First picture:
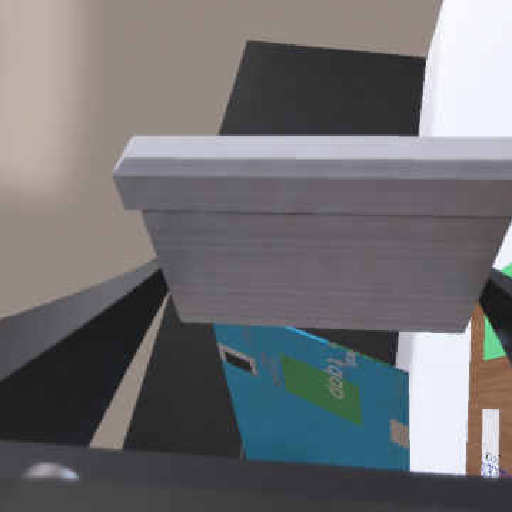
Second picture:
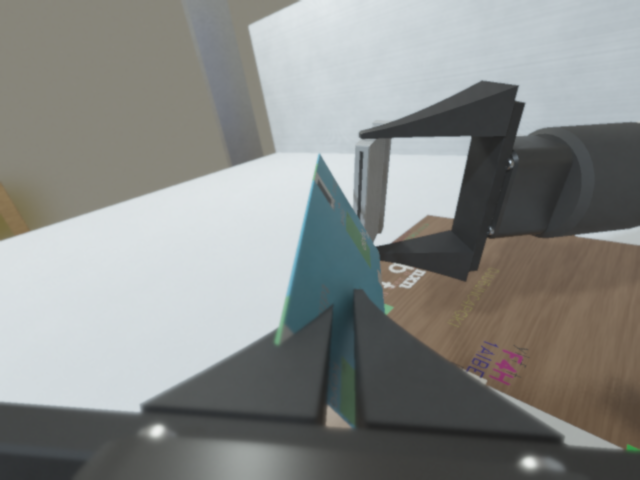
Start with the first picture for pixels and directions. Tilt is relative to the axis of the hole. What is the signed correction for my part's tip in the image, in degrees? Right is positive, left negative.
4.9°
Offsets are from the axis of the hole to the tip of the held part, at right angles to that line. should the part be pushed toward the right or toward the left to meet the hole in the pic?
toward the right
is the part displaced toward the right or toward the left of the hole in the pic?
toward the left
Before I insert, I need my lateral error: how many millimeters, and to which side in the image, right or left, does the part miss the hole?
6 mm, left
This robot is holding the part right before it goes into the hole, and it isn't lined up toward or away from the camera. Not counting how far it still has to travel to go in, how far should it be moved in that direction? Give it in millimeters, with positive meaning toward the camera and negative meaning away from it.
+2 mm
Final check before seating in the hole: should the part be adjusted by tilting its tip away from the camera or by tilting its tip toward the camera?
It should be adjusted by tilting its tip 16.4° toward the camera.
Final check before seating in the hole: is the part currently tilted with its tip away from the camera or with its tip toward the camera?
It is tilted with its tip 16.4° away from the camera.
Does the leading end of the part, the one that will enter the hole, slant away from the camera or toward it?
away
